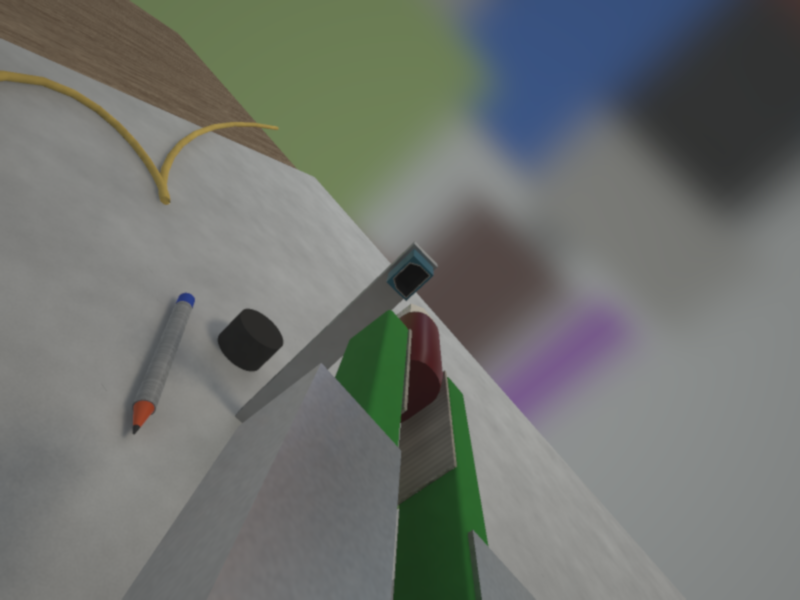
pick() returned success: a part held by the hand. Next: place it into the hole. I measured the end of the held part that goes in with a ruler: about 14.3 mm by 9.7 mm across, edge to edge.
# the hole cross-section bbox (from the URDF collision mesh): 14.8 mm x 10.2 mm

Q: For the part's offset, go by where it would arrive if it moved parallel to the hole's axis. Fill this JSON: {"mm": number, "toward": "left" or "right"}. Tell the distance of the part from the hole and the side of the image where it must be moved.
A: {"mm": 1.1, "toward": "left"}
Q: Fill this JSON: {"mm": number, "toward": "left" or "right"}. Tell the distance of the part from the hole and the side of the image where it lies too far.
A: {"mm": 1.1, "toward": "right"}
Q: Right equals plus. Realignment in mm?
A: -1.1 mm
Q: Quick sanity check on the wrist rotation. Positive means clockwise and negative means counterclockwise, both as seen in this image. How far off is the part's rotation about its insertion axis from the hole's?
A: 5°
